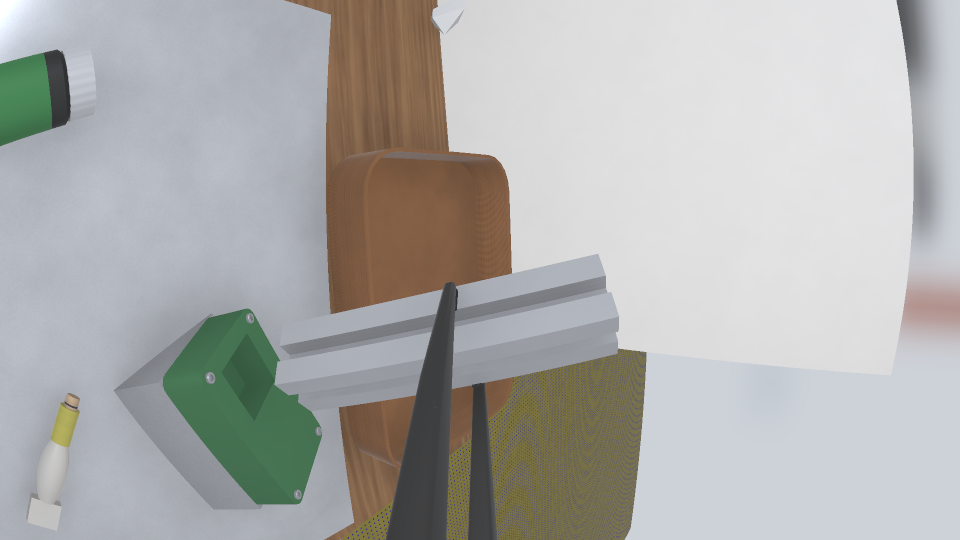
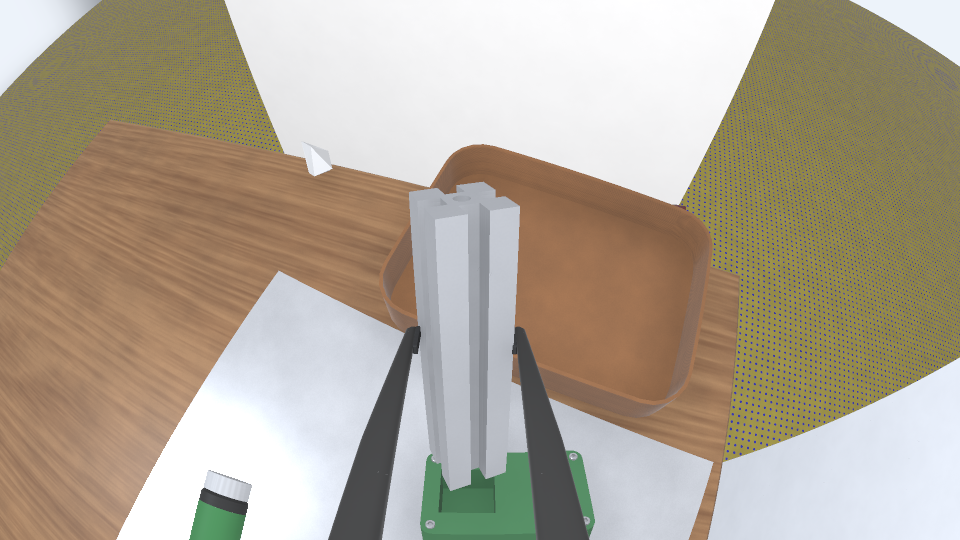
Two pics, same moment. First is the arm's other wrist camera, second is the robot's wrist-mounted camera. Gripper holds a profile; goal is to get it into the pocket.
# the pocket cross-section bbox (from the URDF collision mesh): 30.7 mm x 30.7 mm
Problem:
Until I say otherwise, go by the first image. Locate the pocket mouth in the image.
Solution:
(250, 376)
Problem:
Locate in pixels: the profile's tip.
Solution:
(296, 369)
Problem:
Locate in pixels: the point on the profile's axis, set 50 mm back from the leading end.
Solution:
(396, 350)
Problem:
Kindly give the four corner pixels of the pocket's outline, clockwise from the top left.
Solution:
(246, 332), (274, 379), (254, 421), (221, 372)
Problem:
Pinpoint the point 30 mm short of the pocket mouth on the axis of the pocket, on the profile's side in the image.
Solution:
(300, 368)
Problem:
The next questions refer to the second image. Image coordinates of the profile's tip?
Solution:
(466, 460)
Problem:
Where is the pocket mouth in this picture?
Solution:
(467, 490)
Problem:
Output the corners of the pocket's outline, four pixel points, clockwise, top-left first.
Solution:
(441, 469), (494, 469), (495, 512), (438, 512)
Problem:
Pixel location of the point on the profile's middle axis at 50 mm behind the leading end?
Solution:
(465, 391)
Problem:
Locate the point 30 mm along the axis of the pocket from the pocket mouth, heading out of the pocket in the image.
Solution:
(466, 457)
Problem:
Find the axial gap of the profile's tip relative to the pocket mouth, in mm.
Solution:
28 mm
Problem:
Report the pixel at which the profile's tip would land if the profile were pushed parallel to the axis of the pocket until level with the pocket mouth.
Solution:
(467, 490)
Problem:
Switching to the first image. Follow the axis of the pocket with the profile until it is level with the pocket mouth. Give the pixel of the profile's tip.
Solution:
(250, 376)
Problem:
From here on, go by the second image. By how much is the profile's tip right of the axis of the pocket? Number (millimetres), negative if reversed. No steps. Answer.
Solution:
0
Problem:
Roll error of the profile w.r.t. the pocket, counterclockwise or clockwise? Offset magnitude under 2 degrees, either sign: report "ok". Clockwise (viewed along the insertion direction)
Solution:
counterclockwise
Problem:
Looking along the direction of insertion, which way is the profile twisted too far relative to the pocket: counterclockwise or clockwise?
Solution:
counterclockwise
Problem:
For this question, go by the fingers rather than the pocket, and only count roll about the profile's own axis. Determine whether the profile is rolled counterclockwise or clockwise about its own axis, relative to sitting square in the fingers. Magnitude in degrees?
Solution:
counterclockwise, 23.6 degrees
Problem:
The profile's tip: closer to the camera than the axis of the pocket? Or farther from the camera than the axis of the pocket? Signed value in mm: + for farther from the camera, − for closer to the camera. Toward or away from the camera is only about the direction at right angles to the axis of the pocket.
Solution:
0
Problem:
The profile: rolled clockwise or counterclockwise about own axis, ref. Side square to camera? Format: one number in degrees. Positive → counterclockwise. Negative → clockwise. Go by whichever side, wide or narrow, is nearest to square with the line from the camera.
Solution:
21.5
